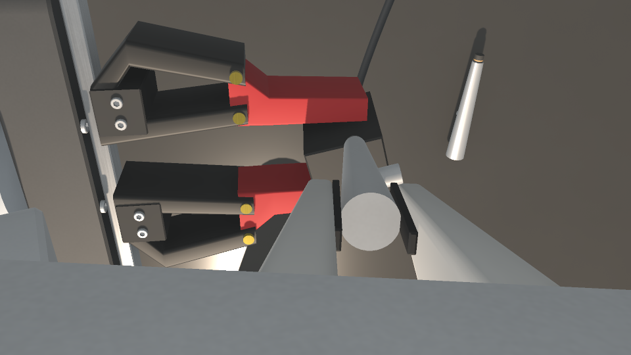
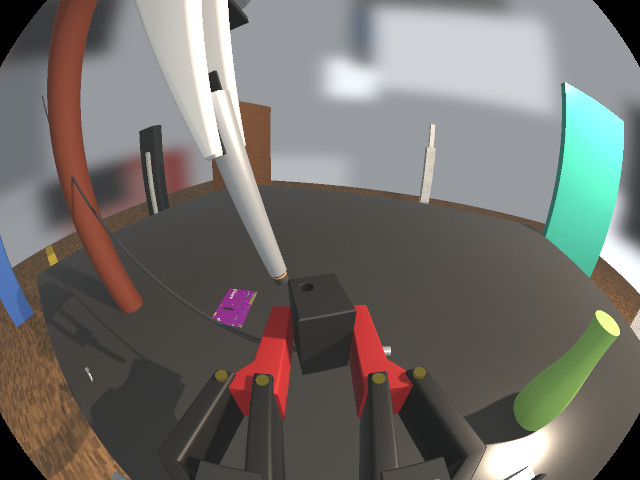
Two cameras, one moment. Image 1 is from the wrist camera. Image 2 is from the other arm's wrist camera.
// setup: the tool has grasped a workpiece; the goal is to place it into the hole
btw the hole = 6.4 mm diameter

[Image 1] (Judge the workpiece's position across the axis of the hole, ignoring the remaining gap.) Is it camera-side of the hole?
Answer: Yes.
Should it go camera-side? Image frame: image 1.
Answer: No.
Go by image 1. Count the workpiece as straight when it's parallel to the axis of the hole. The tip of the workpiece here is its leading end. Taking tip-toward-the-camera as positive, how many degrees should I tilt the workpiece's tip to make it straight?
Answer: 16 degrees
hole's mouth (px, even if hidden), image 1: [362, 159]
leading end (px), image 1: [354, 143]
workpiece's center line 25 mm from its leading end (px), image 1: [358, 161]
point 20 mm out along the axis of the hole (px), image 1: [369, 190]
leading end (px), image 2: [282, 280]
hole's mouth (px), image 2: [306, 287]
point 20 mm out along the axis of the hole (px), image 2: [305, 247]
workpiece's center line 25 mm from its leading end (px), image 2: [259, 228]
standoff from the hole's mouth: 6.2 mm
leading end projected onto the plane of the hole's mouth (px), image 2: [283, 292]
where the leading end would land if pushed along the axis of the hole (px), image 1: [352, 135]
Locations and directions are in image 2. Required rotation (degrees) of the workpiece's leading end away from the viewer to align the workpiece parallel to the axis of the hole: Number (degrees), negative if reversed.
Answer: -1
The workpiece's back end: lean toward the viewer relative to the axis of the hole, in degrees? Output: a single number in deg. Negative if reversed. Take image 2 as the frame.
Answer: 1
